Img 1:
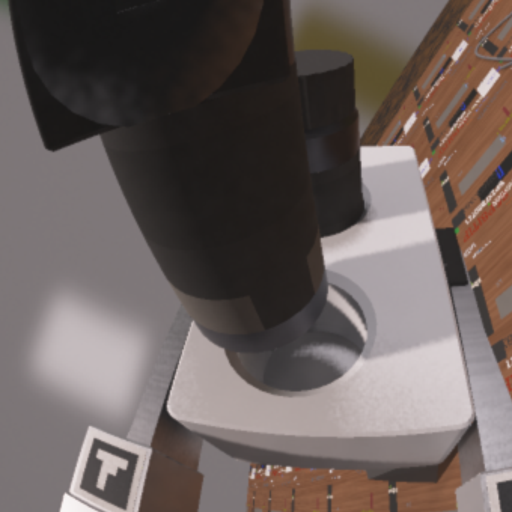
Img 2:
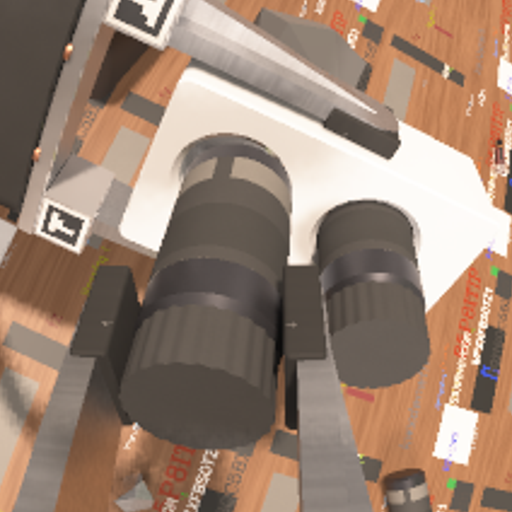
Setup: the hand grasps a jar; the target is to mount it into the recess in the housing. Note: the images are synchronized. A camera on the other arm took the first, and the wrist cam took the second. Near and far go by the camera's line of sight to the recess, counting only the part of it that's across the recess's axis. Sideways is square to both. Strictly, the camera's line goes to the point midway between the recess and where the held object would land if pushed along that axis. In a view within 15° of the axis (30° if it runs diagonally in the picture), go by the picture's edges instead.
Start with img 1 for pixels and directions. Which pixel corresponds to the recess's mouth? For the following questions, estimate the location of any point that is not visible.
(297, 324)
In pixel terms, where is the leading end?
(260, 297)
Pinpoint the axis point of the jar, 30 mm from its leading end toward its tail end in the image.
(212, 159)
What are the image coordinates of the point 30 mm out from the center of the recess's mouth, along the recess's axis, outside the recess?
(261, 206)
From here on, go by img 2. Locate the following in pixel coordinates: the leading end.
(238, 187)
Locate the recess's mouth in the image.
(229, 186)
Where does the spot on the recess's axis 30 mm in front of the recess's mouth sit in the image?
(211, 262)
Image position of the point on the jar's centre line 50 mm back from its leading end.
(208, 342)
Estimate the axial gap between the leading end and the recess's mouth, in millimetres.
7.5 mm
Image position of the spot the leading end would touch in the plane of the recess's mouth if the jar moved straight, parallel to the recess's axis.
(241, 170)
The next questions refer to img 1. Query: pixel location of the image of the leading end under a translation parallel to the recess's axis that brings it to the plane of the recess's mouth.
(269, 319)
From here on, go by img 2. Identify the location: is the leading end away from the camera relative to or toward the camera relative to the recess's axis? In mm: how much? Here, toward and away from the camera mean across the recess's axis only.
toward, 5.6 mm
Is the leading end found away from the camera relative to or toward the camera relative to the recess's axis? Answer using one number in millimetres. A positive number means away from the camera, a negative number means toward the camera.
-5.6
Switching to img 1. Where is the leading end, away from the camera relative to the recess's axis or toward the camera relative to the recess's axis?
away
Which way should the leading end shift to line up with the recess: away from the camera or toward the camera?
toward
